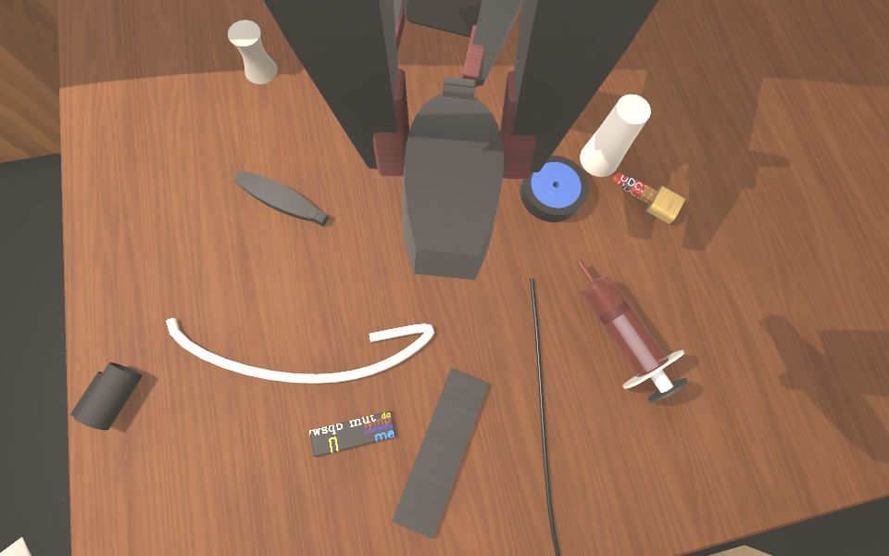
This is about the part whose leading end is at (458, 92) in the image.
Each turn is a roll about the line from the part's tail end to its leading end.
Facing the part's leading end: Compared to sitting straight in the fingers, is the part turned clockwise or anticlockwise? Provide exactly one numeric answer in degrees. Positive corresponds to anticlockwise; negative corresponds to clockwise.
5.0
